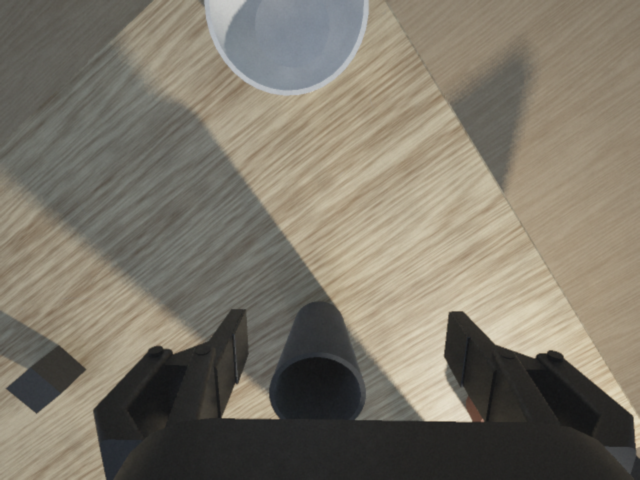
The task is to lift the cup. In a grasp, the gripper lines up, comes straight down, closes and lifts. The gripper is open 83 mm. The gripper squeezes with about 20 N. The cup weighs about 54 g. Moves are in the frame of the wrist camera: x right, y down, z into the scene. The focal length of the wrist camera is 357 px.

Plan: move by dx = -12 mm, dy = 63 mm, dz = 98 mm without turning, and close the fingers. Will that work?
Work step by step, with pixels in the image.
Open fingertips: (259, 385) and (378, 387)
Their height above the table: 84 mm
Way in: clear.
The fingers overlap it by 11 mm from their tips.
Width at the pads: 64 mm
Once gripped, the pads press on it head-on.
Weight: about 54 g
Center of mass: (318, 352), 3 mm horizontally from the middle of where it's gripped
The pads can hold that.
Answer: Yes

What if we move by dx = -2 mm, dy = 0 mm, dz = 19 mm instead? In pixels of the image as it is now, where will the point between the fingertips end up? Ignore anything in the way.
(339, 322)

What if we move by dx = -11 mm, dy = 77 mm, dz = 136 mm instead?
(320, 385)

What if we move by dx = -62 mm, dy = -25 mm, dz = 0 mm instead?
(198, 273)

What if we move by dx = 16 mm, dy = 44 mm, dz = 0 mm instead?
(384, 437)

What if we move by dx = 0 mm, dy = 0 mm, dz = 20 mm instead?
(343, 322)

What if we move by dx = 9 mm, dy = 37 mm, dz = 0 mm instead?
(368, 421)

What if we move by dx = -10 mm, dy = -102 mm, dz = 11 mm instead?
(321, 99)

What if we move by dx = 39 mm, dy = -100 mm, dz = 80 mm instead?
(398, 145)
